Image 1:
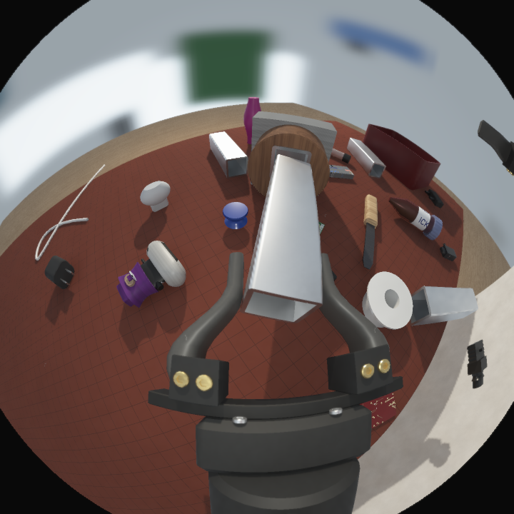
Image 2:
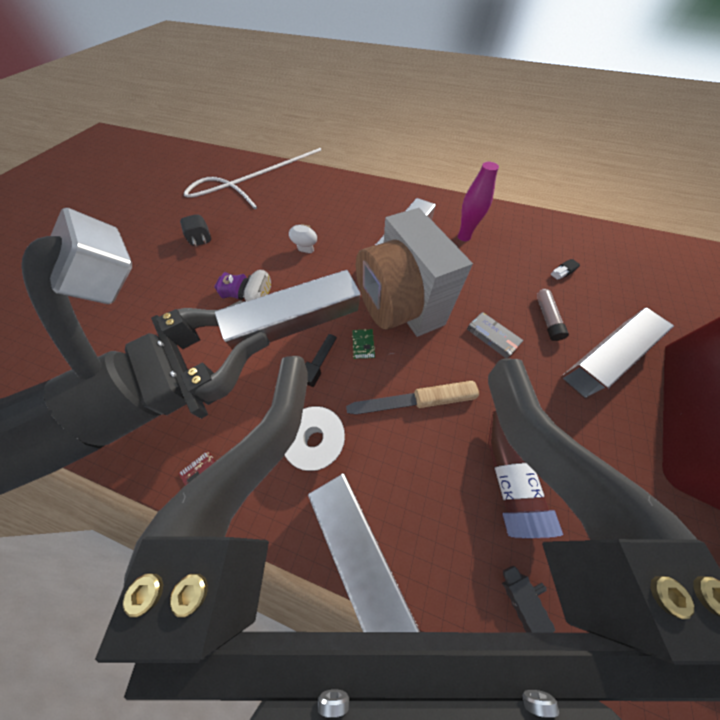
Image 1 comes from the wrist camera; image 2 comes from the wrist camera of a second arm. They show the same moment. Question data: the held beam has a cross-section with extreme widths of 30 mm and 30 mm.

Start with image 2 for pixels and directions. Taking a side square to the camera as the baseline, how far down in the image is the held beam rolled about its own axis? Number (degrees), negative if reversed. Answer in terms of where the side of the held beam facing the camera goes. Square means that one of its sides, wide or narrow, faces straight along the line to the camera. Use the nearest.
-33

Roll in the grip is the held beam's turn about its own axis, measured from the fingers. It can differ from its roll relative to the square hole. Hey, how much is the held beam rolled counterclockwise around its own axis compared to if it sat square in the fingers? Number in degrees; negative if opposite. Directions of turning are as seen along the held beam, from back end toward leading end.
-10

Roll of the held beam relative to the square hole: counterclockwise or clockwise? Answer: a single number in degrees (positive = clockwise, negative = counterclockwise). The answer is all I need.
+8

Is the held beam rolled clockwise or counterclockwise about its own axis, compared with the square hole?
clockwise

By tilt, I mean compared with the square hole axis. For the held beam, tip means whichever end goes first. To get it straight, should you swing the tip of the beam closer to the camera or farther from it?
closer

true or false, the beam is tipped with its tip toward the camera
false

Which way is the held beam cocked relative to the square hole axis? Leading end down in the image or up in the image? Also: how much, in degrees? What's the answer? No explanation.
down, 1 deg

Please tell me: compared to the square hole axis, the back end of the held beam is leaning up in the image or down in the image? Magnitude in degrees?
up, 1 deg

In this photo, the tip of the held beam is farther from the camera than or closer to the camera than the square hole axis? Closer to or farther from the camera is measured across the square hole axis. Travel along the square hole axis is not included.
closer

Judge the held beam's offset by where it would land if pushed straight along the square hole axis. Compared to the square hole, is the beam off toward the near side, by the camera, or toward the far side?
Toward the near side, 2.4 mm.
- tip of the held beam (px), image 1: (289, 173)
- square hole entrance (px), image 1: (289, 165)
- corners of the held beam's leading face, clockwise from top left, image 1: (277, 153), (311, 164), (300, 191), (269, 182)
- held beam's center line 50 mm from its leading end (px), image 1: (287, 208)
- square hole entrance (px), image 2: (371, 285)
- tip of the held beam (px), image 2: (352, 291)
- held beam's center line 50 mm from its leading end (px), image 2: (303, 307)
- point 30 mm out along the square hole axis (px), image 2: (343, 295)
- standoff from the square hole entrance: 20.6 mm
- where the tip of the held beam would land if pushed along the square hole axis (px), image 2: (371, 284)
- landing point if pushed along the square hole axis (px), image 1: (290, 163)
